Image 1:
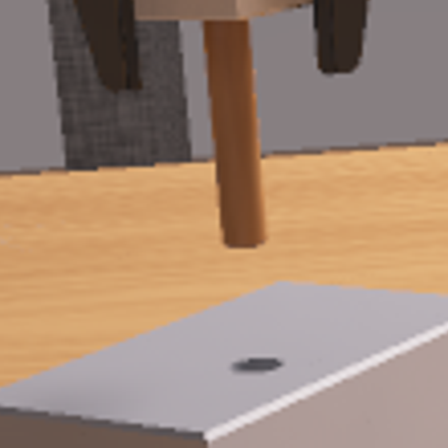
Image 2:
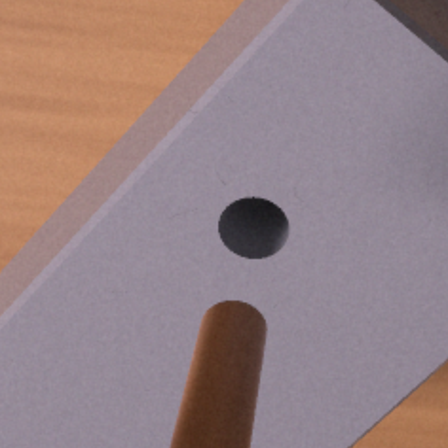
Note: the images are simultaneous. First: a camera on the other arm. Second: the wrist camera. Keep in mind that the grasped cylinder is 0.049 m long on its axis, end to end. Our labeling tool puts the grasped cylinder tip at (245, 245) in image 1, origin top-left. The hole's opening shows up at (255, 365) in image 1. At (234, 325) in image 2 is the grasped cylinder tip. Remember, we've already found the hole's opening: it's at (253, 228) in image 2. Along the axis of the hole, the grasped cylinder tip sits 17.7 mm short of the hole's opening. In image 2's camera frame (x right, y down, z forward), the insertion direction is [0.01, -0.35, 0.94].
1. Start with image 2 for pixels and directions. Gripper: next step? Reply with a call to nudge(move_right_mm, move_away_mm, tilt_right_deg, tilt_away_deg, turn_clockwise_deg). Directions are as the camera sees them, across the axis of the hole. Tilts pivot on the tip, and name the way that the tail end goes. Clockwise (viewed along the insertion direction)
nudge(0.0, -0.3, 0, 0, 0)
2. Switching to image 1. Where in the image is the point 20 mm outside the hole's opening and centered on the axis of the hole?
(243, 229)
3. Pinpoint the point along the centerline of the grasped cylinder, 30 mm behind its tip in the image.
(226, 32)
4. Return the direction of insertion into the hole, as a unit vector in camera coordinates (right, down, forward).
[0.07, 0.96, 0.28]
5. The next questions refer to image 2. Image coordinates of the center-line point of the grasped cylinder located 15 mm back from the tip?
(213, 433)
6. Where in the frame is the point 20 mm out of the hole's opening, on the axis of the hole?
(232, 337)
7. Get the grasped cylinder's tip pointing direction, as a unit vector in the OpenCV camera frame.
[0.01, -0.35, 0.94]
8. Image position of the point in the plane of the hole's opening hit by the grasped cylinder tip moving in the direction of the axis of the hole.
(253, 230)
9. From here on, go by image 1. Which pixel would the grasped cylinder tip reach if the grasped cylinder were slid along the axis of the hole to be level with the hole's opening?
(255, 365)
